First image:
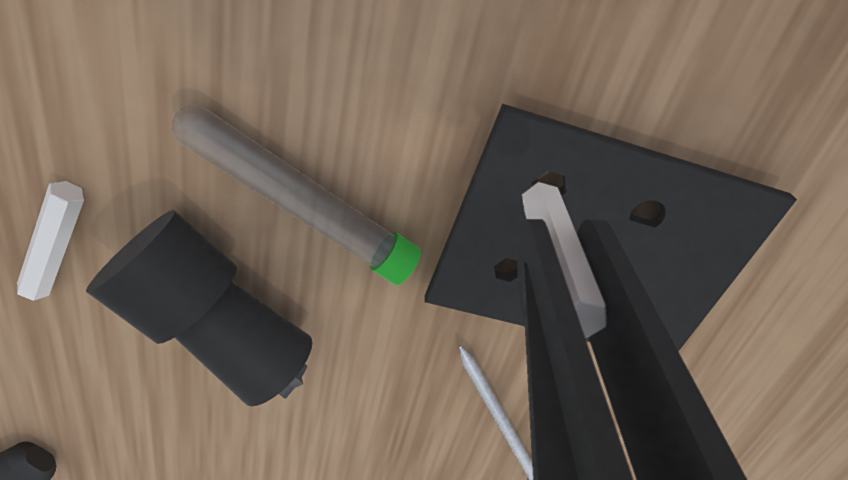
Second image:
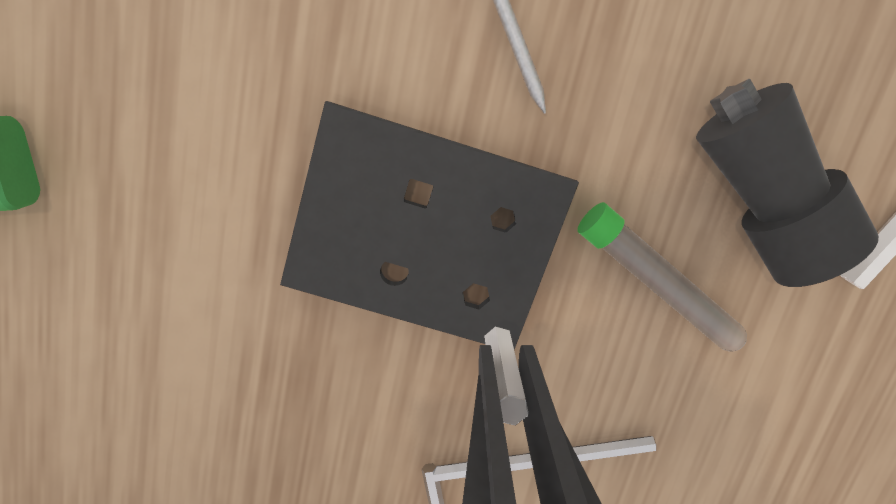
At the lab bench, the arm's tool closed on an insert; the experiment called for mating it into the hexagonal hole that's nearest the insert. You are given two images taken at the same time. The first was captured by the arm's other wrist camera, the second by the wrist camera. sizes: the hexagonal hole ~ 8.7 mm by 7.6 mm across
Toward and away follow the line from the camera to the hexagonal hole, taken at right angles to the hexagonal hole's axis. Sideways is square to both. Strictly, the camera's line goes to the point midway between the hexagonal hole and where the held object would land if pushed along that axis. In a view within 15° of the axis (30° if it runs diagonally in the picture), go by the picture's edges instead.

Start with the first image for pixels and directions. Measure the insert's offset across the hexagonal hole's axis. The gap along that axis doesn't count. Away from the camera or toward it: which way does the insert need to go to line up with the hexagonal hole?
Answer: away
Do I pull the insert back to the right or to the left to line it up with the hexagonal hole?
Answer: right
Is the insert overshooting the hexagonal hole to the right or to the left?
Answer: left
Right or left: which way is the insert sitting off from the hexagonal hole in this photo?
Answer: left
